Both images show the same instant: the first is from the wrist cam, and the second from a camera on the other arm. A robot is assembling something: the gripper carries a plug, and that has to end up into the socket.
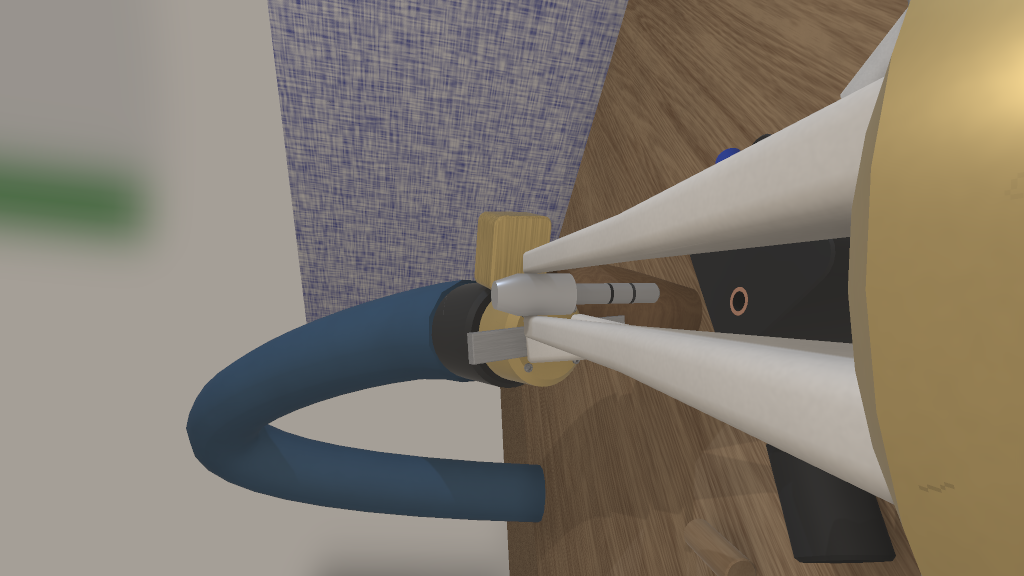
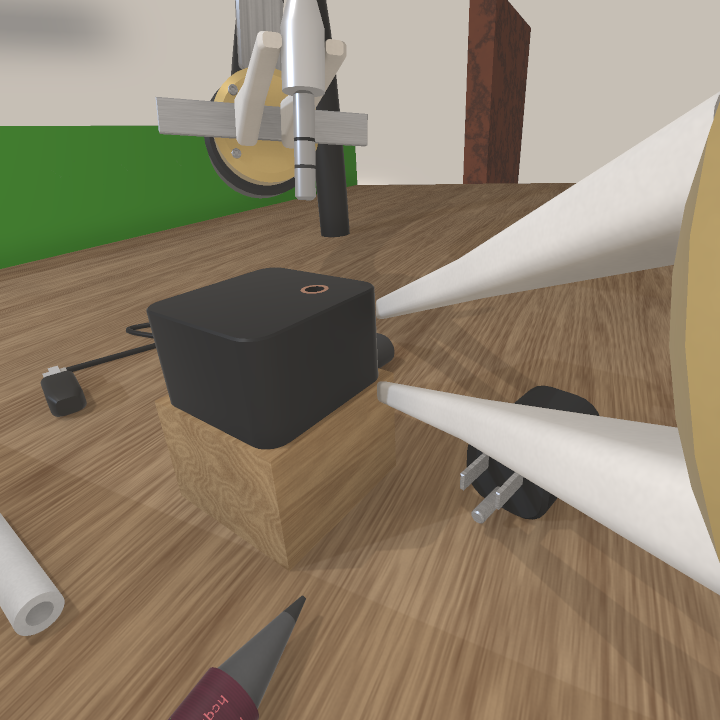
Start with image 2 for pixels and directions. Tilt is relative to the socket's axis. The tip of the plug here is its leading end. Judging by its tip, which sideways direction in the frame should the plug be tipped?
Right
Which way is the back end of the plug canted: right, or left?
It's canted right.
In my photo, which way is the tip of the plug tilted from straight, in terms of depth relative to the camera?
Toward the camera
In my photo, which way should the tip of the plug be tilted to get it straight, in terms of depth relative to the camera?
Away from the camera
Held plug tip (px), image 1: (655, 292)
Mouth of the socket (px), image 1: (738, 301)
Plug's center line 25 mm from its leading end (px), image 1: (583, 293)
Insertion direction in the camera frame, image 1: [0.98, 0.10, 0.15]
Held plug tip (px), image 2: (305, 199)
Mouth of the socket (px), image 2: (314, 289)
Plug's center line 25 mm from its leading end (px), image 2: (304, 110)
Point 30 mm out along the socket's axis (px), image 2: (305, 195)
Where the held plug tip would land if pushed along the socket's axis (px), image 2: (314, 289)
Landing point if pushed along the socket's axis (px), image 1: (738, 301)
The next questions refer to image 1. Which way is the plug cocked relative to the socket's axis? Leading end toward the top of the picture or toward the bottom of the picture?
Up
